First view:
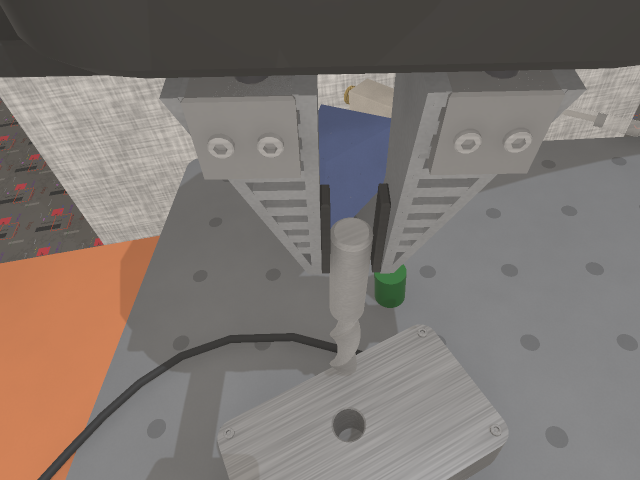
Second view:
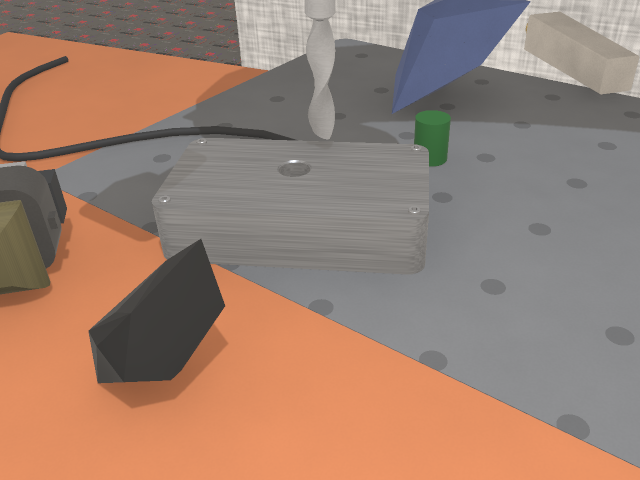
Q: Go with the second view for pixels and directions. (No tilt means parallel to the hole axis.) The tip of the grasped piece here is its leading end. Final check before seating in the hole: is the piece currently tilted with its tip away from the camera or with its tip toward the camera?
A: It is tilted with its tip 7° away from the camera.

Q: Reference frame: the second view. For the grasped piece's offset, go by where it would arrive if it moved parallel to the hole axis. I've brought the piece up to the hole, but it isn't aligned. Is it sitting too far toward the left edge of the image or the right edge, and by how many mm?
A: The right edge, 12.4 mm

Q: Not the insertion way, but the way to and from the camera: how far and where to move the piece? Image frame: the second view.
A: 18.8 mm closer to the camera
